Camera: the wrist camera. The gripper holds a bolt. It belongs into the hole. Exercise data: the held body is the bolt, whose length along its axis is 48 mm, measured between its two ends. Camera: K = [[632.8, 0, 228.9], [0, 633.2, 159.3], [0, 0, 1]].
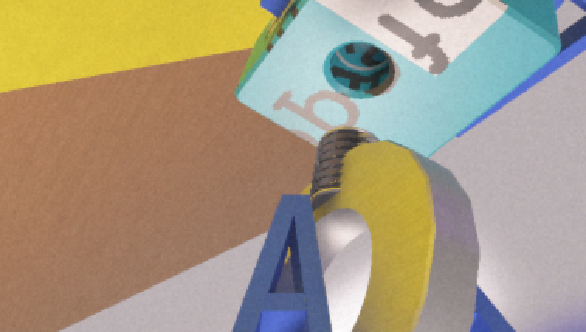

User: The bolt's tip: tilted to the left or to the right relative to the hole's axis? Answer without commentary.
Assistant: Left
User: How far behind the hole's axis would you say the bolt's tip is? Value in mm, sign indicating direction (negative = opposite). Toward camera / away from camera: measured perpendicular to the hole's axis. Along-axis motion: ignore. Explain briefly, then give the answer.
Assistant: Tip at (350, 147), hole at (358, 71)
Gap along the axis ≈ 21.0 mm
Pushed straight in, it lands at (367, 64)
Its miss has a component of 8.0 px toward the viewer
Scale that way ≈ 4.7 px/mm
Offset = 8.0 / 4.7 = 1.7 mm
=> -1.7
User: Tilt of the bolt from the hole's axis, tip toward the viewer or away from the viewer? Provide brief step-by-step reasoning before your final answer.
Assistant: If it were straight, the bolt would be seen about 44° from end-on
It's seen about 50° from end-on
Its tail end leans 50 - 44 = 6° away from the viewer, so its tip points toward the viewer
=> Toward
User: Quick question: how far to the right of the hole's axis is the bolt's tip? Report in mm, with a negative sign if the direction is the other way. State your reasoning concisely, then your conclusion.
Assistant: Tip at (350, 147), hole at (358, 71)
Gap along the axis ≈ 21.0 mm
Pushed straight in, it lands at (367, 64)
Its miss has a component of 7.1 px to the right
Scale that way ≈ 5.85 px/mm
Offset = 7.1 / 5.85 = 1.2 mm
=> 1.2
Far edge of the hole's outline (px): (353, 93)
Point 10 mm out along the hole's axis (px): (350, 107)
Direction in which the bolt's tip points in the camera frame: [0.21, -0.77, 0.61]
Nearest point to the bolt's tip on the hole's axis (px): (341, 153)
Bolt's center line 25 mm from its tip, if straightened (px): (323, 284)
